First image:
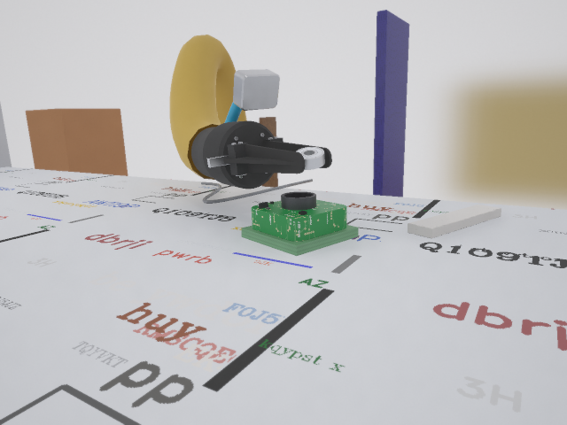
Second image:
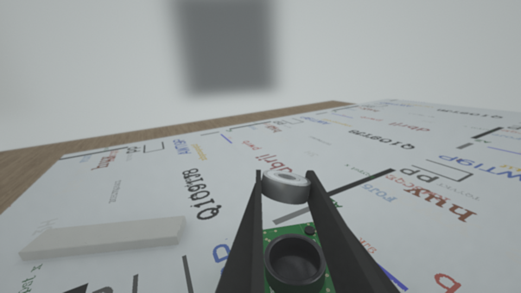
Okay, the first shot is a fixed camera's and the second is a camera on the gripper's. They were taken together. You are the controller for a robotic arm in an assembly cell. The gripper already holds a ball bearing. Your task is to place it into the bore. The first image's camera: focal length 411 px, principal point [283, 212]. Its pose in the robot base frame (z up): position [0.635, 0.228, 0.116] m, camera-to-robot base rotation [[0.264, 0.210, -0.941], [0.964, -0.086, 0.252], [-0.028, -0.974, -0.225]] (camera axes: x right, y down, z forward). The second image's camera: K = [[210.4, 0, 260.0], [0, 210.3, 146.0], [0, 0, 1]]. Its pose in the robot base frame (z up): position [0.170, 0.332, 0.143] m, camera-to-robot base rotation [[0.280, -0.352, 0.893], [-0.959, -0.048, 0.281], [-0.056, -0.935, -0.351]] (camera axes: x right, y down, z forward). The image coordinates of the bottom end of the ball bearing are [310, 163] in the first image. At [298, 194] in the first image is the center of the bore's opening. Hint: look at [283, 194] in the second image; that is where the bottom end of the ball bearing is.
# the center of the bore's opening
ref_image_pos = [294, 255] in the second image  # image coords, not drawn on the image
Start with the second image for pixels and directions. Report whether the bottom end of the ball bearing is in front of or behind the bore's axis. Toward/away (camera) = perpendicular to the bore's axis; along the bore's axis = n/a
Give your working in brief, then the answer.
The second image: bottom at [283, 194], bore at [294, 255]
The first image: bottom at [310, 163], bore at [298, 194]
Let g be the gap along the axis, d the offset away from the second image's camera, and s the offset to the right in the second image
s ≈ -5.9 mm
In the second image it looks 30.8 mm out along the axis: 0.67 g + 0.74 d + 0.02 s = 30.8
In the first image it looks 29.1 mm out along the axis: 0.98 g - 0.16 d - 0.08 s = 29.1
Solving: g = 31.4 mm, d = 13.4 mm
So: behind
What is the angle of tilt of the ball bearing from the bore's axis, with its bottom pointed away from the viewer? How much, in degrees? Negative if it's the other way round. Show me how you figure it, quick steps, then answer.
If it were straight, the ball bearing would be seen about 56° from end-on
It's seen about 72° from end-on
Its upper end leans 72 - 56 = 16° away from the viewer, so its bottom points toward the viewer
So: -16
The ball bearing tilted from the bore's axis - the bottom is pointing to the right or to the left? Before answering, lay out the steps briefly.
Bottom at [283, 194]
10 mm back along its center line: [286, 177]
If it were straight, that would be at [282, 179]
The difference has a component of 3.7 px to the right
At about 1.79 px/mm, that's 3.7 / 1.79 = 2.1 mm
Its upper end leans asin(2.1 / 10) = 12° that way, so its bottom points to the left
So: left
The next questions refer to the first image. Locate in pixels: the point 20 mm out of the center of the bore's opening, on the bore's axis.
[298, 174]
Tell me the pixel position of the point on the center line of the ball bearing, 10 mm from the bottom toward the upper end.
[309, 153]
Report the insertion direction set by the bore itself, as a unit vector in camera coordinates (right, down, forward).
[0.03, 0.97, 0.23]
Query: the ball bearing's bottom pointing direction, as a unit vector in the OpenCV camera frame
[0.11, 0.84, 0.52]
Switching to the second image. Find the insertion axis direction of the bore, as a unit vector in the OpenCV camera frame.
[0.06, 0.93, 0.35]
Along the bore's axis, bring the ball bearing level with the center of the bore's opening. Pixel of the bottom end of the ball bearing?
[284, 237]
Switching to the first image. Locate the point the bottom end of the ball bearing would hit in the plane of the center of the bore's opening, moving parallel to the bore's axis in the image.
[310, 196]
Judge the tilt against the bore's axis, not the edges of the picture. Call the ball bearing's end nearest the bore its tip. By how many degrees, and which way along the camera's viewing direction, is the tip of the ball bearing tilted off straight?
19° away from the camera
